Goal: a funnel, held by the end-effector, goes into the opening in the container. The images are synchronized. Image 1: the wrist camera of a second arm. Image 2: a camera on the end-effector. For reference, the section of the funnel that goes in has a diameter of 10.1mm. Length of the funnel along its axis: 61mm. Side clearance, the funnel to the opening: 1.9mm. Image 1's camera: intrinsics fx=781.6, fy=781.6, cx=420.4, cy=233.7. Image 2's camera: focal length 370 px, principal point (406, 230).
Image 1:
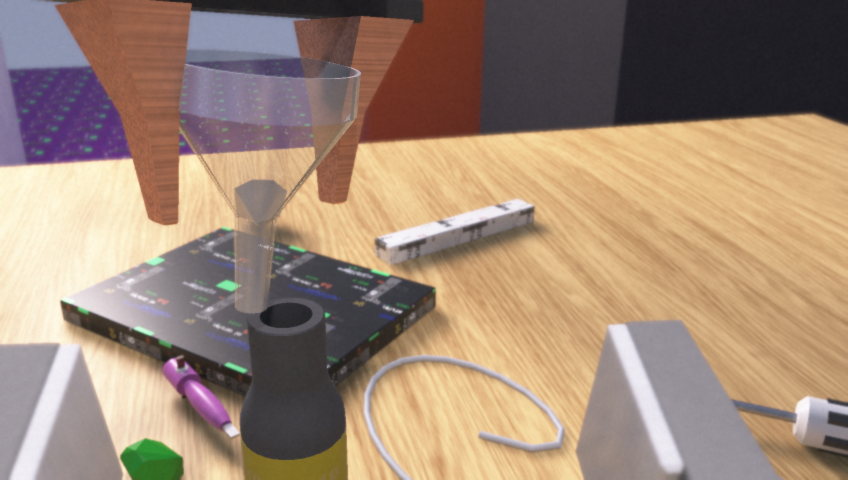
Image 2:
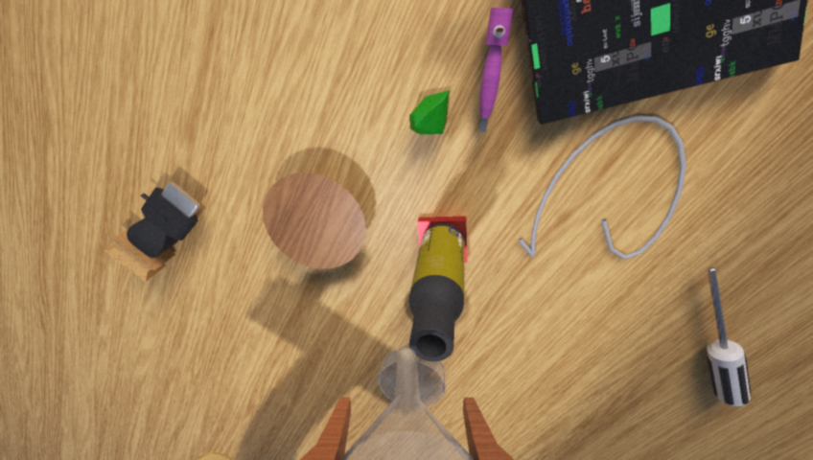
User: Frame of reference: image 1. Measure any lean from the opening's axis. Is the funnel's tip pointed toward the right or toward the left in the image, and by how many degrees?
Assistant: Toward the left, 7°
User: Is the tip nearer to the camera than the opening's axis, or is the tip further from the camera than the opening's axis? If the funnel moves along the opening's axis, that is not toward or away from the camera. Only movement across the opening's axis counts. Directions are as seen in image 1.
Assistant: Nearer
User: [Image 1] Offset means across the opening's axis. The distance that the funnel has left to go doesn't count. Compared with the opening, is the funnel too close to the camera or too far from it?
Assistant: Too close
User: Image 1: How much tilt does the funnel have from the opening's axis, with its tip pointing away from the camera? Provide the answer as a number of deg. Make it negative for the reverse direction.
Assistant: -4
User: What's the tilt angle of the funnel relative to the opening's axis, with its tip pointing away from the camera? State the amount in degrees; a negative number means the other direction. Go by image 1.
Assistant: -4
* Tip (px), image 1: (251, 306)
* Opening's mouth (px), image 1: (286, 315)
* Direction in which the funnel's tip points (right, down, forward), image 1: [-0.11, 0.94, 0.31]
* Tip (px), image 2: (406, 354)
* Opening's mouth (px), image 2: (431, 346)
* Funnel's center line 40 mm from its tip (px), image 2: (407, 440)
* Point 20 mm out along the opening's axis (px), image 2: (427, 381)
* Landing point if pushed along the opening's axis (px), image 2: (408, 344)
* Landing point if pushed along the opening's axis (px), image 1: (252, 328)
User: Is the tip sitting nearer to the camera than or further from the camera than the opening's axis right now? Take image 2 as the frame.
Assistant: Further
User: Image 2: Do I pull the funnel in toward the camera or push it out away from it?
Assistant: Pull it in toward the camera, 1.3 mm.
